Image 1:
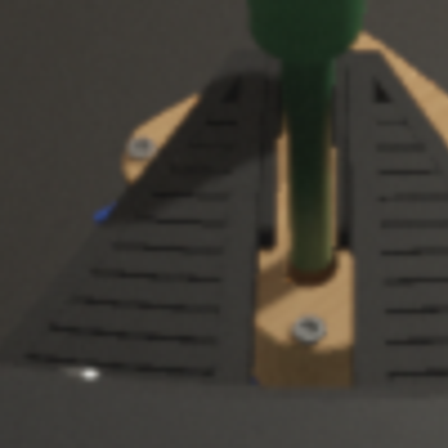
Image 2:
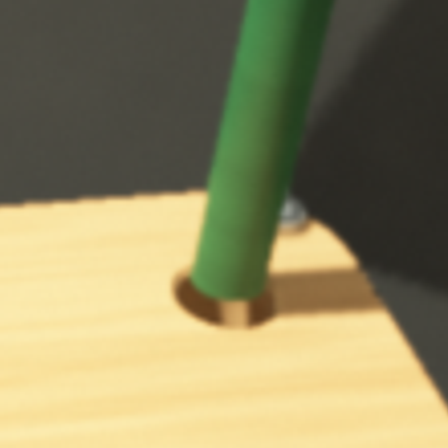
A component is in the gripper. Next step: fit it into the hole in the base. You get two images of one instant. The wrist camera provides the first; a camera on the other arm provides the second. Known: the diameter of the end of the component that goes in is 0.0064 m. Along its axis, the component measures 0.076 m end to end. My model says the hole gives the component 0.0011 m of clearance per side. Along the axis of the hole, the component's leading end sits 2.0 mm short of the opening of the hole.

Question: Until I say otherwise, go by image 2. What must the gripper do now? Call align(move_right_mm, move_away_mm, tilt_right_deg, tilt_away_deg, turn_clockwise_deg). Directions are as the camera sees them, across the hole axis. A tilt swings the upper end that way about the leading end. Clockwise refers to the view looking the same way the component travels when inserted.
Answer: align(0.2, 0.5, 0, 0, 0)
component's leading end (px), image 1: (310, 254)
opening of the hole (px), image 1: (309, 263)
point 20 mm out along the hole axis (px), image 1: (307, 192)
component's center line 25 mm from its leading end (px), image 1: (308, 161)
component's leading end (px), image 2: (227, 278)
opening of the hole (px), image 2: (227, 294)
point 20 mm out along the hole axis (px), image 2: (273, 93)
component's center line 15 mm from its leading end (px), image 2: (262, 127)
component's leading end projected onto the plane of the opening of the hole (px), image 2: (223, 297)
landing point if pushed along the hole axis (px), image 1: (310, 261)
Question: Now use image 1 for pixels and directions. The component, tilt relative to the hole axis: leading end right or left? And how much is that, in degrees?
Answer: 0.2° left
